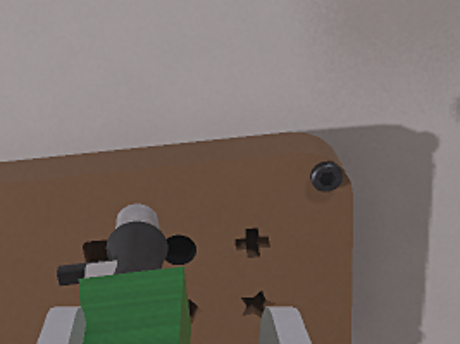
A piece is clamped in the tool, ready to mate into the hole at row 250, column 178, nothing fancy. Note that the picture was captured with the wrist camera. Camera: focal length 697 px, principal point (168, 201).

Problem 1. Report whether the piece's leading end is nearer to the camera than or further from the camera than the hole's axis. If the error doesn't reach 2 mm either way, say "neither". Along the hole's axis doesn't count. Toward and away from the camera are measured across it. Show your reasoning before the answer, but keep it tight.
Tip at (137, 222), hole at (178, 250)
Gap along the axis ≈ 25.0 mm
Pushed straight in, it lands at (142, 156)
Its miss has a component of 92.6 px nearer to the camera
Scale that way ≈ 4.32 px/mm
Offset = 92.6 / 4.32 = 21.4 mm
So: Nearer
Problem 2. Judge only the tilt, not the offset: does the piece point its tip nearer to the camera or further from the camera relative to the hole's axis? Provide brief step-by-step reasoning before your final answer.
If it were straight, the piece would be seen about 31° from end-on
It's seen about 26° from end-on
Its tail end leans 31 - 26 = 5° nearer to the camera, so its tip points further from the camera
So: Further
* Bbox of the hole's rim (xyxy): [160, 234, 196, 265]
